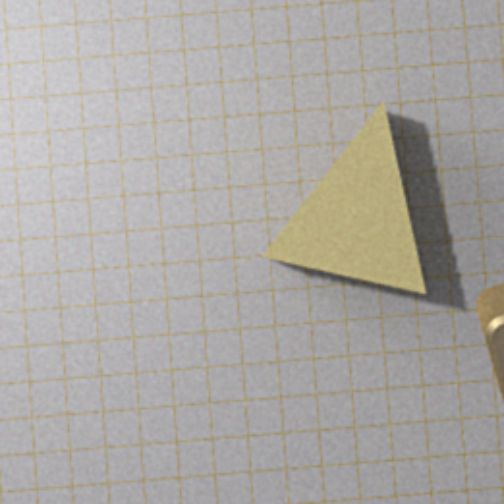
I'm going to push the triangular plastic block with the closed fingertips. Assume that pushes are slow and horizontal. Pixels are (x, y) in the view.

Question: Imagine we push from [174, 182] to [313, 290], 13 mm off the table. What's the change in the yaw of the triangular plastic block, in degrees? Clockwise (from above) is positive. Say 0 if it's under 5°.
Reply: -31
